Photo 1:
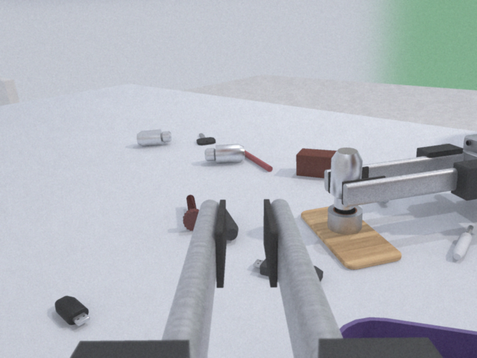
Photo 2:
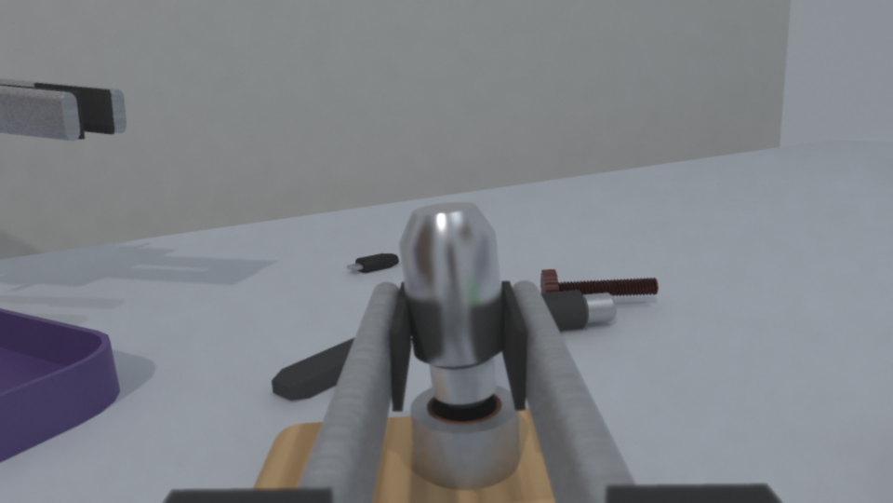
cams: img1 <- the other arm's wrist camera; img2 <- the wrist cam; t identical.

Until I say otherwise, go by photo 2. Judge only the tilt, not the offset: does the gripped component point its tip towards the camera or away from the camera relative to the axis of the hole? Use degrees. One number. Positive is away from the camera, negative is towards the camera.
0

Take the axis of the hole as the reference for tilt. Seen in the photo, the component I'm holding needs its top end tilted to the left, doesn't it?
No

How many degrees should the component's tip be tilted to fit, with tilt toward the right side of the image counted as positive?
-3°
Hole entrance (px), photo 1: (345, 209)
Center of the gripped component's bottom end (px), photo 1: (343, 207)
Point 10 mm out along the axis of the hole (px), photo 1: (345, 198)
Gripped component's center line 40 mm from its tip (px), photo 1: (346, 161)
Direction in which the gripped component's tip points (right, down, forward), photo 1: [0.05, 0.91, 0.42]
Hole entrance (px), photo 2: (464, 405)
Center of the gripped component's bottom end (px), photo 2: (465, 397)
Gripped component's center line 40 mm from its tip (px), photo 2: (448, 245)
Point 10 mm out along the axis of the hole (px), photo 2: (462, 368)
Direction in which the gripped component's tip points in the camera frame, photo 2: [0.11, 0.96, 0.24]
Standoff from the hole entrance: 1.8 mm
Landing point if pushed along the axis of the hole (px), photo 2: (466, 403)
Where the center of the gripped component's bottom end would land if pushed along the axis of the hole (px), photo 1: (343, 209)

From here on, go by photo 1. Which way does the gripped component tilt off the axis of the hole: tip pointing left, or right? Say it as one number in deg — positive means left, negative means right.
2

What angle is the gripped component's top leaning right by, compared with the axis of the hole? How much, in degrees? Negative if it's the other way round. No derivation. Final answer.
2
